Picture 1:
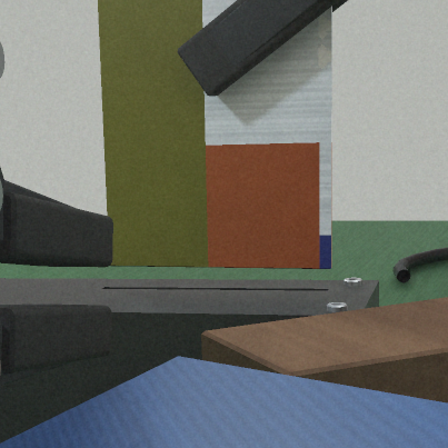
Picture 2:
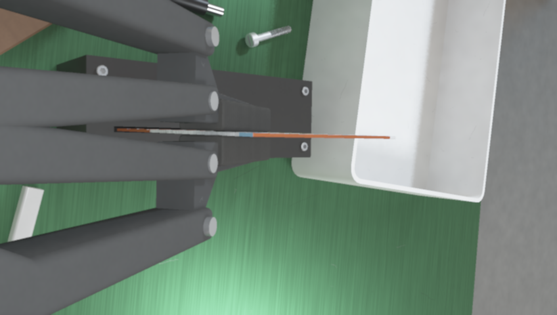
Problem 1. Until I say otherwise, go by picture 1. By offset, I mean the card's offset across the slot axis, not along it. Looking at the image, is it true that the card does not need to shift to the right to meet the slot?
Yes
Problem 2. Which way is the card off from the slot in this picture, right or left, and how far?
Right, 1.4 mm
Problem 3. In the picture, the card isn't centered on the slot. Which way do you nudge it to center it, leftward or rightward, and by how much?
Leftward, 1.4 mm
